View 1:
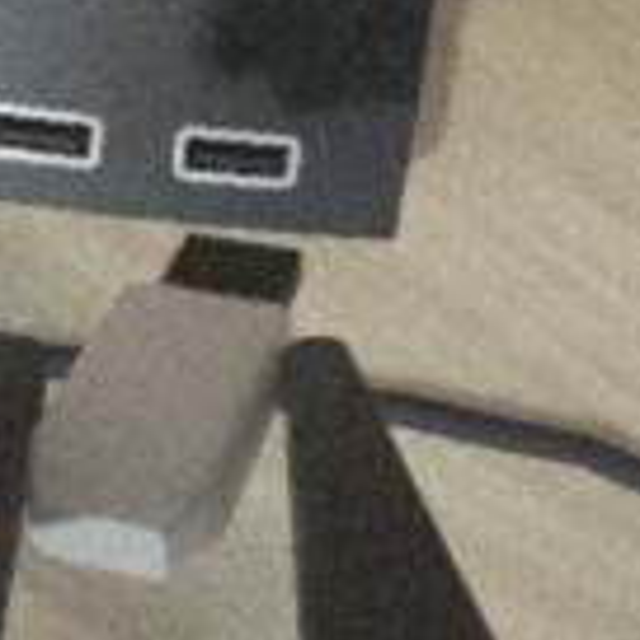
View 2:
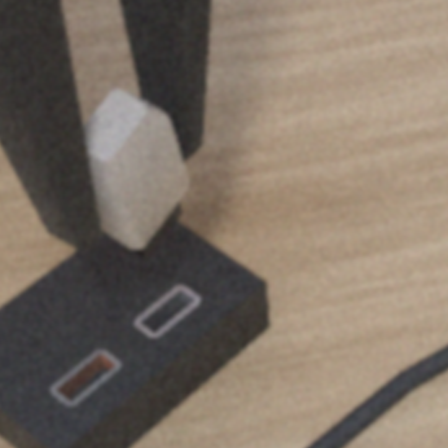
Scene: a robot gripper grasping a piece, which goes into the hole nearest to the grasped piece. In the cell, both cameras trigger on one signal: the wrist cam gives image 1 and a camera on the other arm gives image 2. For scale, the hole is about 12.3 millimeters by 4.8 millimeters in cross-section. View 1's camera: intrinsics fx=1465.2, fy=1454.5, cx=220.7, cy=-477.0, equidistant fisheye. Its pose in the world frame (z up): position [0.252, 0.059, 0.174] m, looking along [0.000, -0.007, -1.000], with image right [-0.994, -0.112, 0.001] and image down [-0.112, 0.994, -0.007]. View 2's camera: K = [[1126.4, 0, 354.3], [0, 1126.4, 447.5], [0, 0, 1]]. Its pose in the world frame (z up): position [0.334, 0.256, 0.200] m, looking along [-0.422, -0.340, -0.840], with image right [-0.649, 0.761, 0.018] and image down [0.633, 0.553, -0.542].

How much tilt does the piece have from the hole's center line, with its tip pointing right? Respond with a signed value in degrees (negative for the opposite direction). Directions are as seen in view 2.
6

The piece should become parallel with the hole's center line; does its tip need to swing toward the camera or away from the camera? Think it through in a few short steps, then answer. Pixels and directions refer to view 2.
If it were straight, the piece would be seen about 44° from end-on
It's seen about 25° from end-on
Its tail end leans 44 - 25 = 19° toward the camera, so its tip points away from the camera
Final answer: toward

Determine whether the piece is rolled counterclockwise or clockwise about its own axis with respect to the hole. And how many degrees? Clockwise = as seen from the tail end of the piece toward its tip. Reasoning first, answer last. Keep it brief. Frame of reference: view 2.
Across its tip, its midline runs from (137, 254) to (174, 206)
Matched to the hole, that would run from (134, 252) to (177, 208)
So it's rolled about 6° counterclockwise
Final answer: counterclockwise, 6°
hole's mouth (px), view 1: (236, 158)
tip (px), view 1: (244, 255)
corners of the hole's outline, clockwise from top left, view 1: (185, 134), (292, 144), (286, 180), (181, 170)
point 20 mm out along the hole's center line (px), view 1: (238, 235)
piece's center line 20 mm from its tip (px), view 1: (180, 382)
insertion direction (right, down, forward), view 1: [0.00, 0.01, 1.00]
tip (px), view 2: (156, 230)
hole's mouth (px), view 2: (167, 311)
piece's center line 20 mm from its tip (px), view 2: (136, 184)
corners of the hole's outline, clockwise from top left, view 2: (138, 322), (180, 288), (196, 300), (154, 334)
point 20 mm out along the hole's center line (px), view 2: (155, 245)
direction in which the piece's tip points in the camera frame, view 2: [0.00, 0.22, 0.98]
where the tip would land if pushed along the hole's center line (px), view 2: (170, 310)
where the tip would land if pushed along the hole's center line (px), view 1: (241, 161)
